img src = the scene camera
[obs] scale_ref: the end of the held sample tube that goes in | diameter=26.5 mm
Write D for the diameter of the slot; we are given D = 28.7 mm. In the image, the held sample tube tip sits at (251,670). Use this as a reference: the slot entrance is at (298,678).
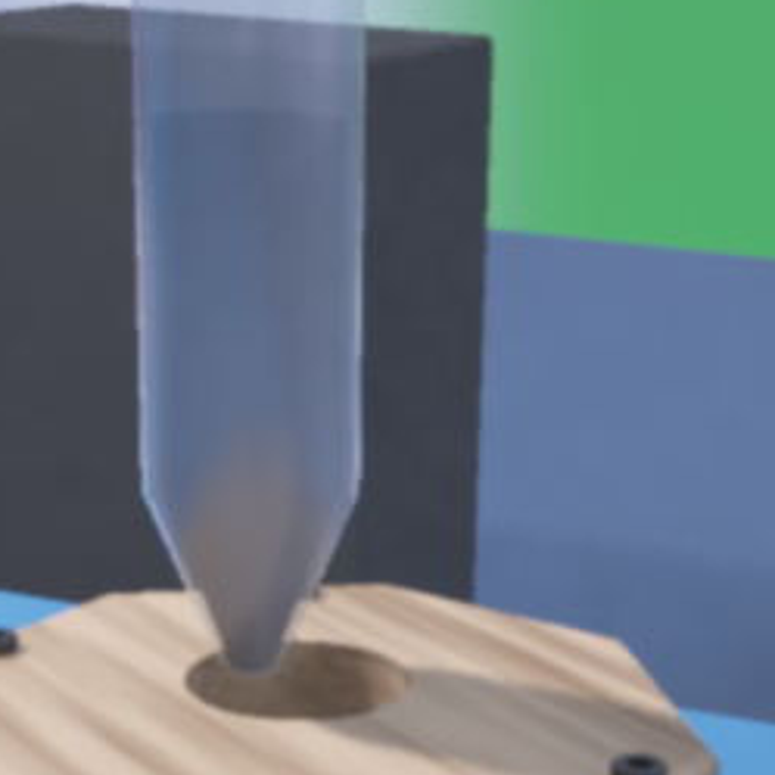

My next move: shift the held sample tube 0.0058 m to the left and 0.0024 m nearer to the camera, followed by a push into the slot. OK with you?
No. That move goes the wrong way. Shift the held sample tube 0.0058 m to the right and 0.0024 m nearer to the camera. Then guide it straight in.
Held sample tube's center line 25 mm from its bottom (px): (251,480)
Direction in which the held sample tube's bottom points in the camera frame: [-0.04, 0.94, 0.35]
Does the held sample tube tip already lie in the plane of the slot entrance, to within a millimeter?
Yes
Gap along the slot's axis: 0.0002 m
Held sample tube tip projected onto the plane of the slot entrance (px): (251,672)
